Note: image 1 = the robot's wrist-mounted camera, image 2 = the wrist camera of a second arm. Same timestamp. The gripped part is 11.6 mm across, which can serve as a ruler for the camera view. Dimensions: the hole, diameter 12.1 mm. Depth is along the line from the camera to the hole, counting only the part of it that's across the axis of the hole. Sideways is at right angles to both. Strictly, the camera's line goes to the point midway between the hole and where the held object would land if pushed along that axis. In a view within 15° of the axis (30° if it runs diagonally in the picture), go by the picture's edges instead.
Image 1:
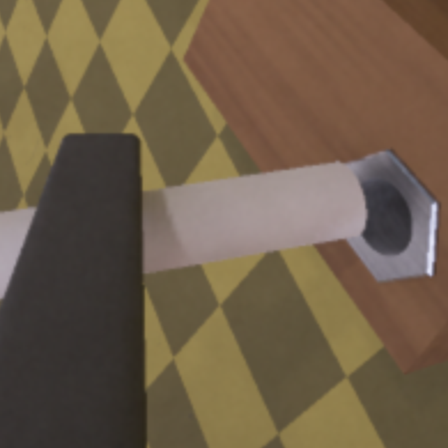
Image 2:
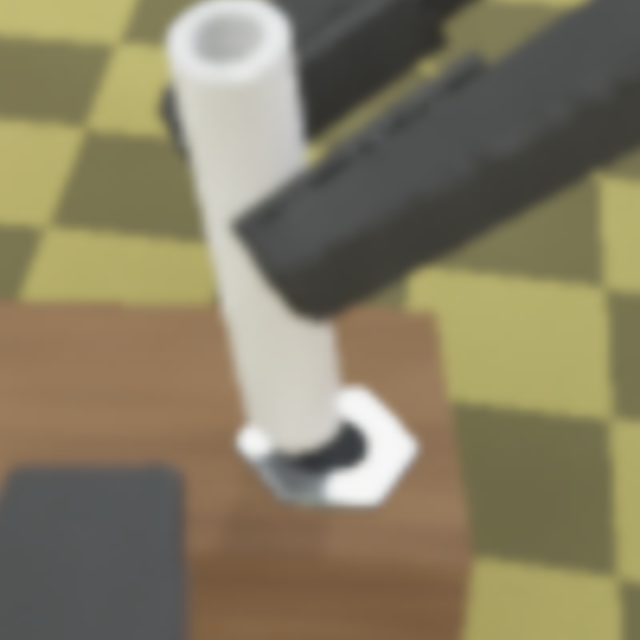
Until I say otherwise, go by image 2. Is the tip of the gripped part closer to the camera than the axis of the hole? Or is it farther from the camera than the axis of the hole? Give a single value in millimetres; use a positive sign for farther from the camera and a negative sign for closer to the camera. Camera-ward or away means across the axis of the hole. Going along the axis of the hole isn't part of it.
0.1

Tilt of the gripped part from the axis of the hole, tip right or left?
right

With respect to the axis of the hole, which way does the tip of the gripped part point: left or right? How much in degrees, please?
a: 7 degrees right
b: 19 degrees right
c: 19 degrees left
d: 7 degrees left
a

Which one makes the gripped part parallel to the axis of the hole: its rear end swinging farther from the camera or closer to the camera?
farther

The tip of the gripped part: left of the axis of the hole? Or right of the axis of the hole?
left

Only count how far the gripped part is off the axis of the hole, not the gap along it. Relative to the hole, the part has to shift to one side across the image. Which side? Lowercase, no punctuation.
right

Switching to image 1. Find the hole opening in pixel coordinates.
[381, 216]

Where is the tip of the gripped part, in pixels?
[345, 198]

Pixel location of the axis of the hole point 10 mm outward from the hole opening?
[336, 224]

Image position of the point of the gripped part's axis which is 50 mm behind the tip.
[44, 247]

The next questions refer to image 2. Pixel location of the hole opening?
[326, 443]

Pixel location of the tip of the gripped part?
[295, 410]

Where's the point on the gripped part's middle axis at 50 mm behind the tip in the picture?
[244, 135]

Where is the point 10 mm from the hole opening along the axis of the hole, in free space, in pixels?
[330, 383]

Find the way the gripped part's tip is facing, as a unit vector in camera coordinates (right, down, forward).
[0.19, 0.69, 0.69]

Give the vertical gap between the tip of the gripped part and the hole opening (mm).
5.0 mm

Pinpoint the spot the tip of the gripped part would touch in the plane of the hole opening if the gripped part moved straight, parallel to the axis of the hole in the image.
[294, 439]

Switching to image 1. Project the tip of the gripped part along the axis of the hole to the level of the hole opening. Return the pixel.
[367, 195]
